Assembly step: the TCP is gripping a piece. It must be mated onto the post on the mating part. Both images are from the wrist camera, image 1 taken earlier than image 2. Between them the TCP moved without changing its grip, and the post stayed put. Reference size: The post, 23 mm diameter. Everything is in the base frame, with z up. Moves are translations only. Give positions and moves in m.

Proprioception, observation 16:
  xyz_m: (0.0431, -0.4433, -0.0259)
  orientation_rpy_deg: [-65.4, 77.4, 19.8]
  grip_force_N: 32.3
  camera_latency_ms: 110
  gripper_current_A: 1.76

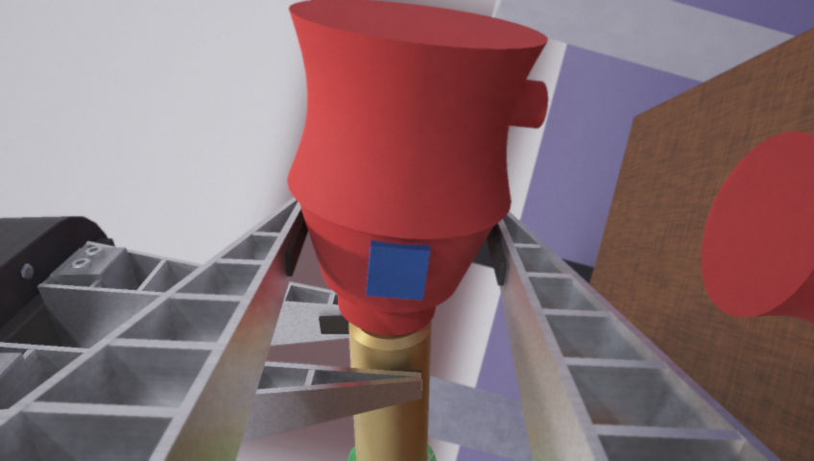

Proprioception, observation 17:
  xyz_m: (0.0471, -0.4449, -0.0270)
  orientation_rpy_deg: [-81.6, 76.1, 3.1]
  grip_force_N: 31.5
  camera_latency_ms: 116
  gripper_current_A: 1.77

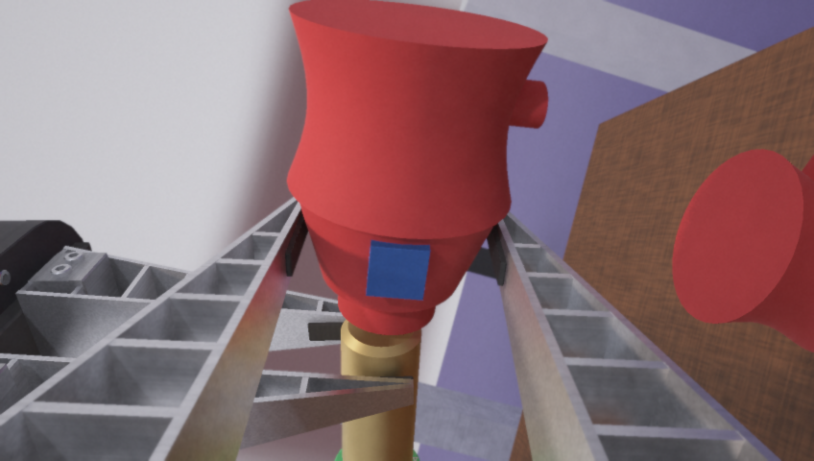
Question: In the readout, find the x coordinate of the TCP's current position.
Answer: 0.0471
